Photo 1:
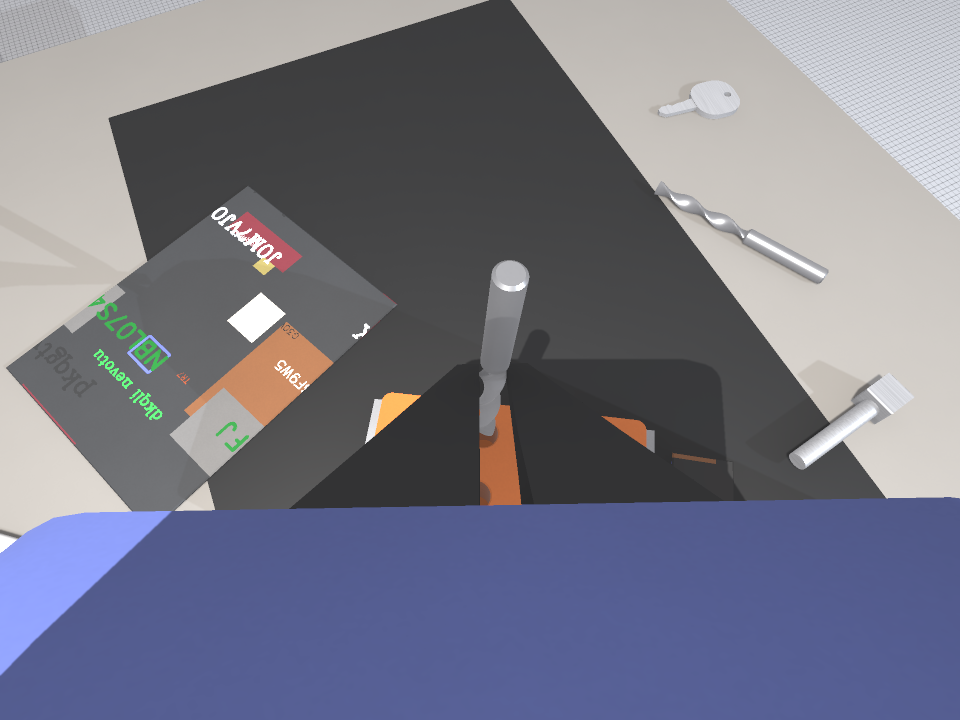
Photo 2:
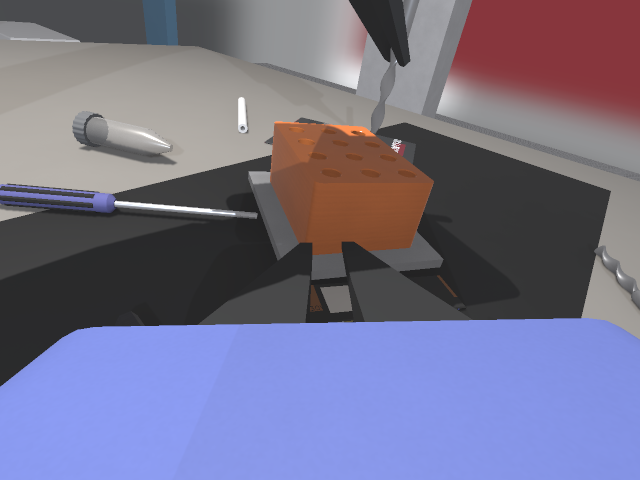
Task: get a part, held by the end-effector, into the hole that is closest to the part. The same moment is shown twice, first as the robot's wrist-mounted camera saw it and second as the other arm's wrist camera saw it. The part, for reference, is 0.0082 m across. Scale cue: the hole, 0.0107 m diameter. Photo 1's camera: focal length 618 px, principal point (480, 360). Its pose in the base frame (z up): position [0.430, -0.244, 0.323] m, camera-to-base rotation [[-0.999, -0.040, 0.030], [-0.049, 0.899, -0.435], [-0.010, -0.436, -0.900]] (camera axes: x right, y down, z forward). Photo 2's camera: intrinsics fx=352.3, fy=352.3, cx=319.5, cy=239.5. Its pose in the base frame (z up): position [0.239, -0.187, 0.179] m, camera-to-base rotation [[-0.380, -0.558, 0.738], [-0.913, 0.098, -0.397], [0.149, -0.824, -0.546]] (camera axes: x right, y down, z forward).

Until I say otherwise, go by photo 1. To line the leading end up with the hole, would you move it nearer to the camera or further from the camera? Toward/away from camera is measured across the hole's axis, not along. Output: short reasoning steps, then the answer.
Photo 1: leading end at (482, 428), hole at (483, 432)
Photo 2: leading end at (373, 131), hole at (372, 144)
Let g be the gap along the axis, d the offset away from photo 1's camera, and s the offset to the right in photo 1
s ≈ -0.1 mm
In photo 1 it looks 1.5 mm out along the axis: 0.33 g + 0.94 d = 1.5
In photo 2 it looks 7.9 mm out along the axis: 0.96 g + 0.17 d - 0.23 s = 7.9
Solving: g = 8.4 mm, d = -1.4 mm
Answer: Further

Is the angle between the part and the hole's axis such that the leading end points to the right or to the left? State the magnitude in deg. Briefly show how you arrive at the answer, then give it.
Leading end at (482, 428)
50 mm back along its center line: (494, 365)
If it were straight, that would be at (482, 368)
The difference has a component of 12.3 px to the right
At about 3.6 px/mm, that's 12.3 / 3.6 = 3.4 mm
Its tail end leans asin(3.4 / 50) = 4° that way, so its leading end points to the left
Answer: 4° left

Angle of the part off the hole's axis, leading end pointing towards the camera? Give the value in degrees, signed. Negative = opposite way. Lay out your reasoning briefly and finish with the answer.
If it were straight, the part would be seen about 20° from end-on
It's seen about 21° from end-on
Its tail end leans 21 - 20 = 1° further from the camera, so its leading end points nearer to the camera
Answer: 1

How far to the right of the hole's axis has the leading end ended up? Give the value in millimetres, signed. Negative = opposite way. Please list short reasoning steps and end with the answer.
Leading end at (482, 428), hole at (483, 432)
Gap along the axis ≈ 8.4 mm
Pushed straight in, it lands at (483, 436)
Its miss has a component of 0.3 px to the left
Scale that way ≈ 2.75 px/mm
Offset = 0.3 / 2.75 = 0.1 mm
Answer: -0.1
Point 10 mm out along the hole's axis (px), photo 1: (483, 423)
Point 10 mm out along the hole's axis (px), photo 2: (375, 129)
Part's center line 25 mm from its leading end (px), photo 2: (384, 92)
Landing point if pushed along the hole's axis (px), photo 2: (370, 144)
